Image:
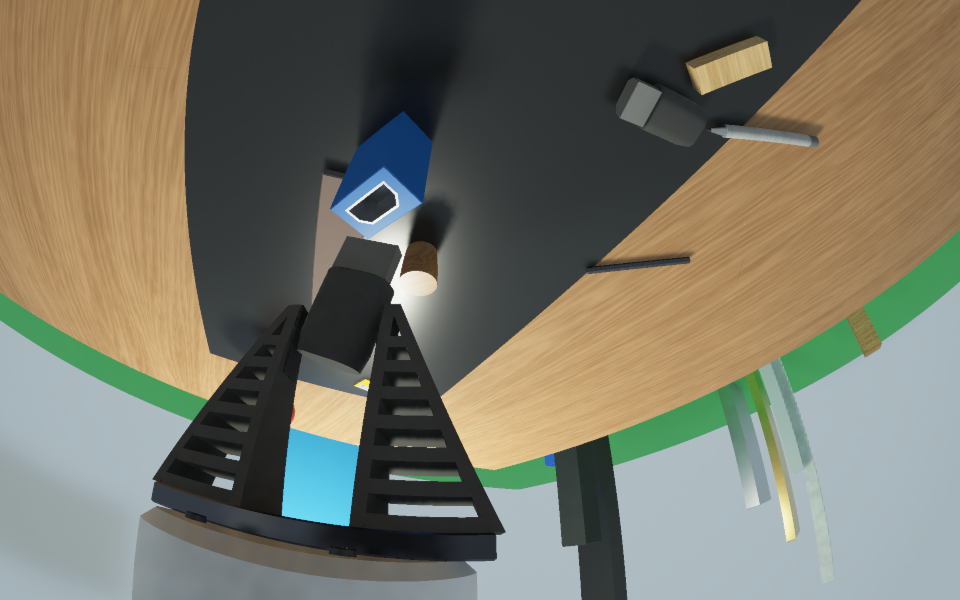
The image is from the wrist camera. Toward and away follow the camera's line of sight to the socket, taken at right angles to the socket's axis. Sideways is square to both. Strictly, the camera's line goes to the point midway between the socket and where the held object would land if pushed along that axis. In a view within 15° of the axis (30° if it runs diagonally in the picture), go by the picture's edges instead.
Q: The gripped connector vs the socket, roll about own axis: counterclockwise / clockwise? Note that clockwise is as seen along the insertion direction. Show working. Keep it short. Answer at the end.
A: Across its tip, its midline runs from (351,243) to (402,253)
Matched to the socket, that would run from (360,253) to (393,242)
So it's rolled about 35° clockwise
Answer: clockwise
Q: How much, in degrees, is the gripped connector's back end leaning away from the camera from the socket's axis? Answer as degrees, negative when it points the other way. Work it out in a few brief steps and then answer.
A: If it were straight, the gripped connector would be seen about 46° from end-on
It's seen about 63° from end-on
Its back end leans 63 - 46 = 17° farther from the camera, so its tip points closer to the camera
Answer: +17
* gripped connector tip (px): (376,248)
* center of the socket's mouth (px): (374,205)
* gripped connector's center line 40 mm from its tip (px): (329,359)
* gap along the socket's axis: 23.0 mm
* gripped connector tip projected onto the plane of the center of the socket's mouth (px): (386,205)
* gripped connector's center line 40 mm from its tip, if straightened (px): (354,353)
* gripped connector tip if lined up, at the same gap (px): (362,248)
